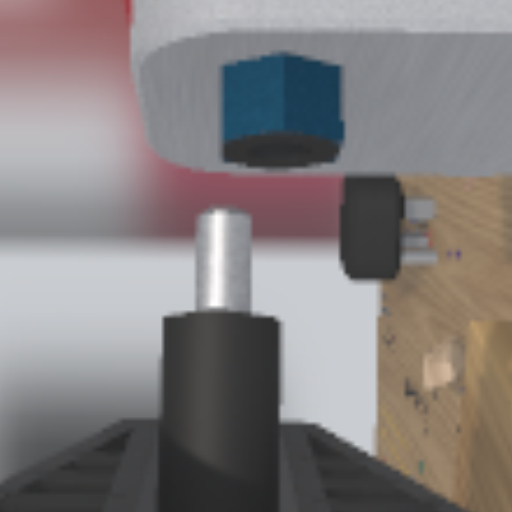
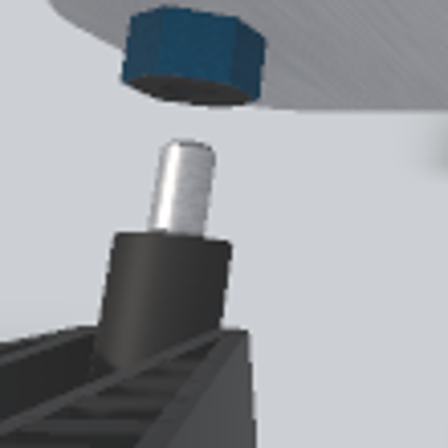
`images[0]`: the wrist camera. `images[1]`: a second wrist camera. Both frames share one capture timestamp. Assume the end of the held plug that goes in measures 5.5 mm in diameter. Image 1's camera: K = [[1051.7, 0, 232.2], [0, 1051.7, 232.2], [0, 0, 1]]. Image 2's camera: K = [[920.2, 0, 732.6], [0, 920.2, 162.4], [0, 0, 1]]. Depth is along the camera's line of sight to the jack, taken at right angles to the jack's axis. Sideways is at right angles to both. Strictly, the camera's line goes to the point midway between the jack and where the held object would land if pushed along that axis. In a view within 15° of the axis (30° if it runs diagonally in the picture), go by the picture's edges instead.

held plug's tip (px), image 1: (224, 211)
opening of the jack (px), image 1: (279, 151)
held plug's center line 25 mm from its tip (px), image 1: (218, 467)
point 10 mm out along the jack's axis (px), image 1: (280, 258)
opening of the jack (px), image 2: (191, 91)
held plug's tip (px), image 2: (190, 144)
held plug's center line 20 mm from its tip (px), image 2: (162, 321)
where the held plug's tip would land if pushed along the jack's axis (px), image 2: (194, 116)
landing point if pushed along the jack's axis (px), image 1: (225, 179)
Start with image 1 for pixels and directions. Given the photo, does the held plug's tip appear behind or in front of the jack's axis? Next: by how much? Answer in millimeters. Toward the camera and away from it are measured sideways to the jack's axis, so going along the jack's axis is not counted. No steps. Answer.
behind, 9.3 mm
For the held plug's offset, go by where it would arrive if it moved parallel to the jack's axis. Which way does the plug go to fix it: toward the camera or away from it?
Toward the camera, 9.3 mm.
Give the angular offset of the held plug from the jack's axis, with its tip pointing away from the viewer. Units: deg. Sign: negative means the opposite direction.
0
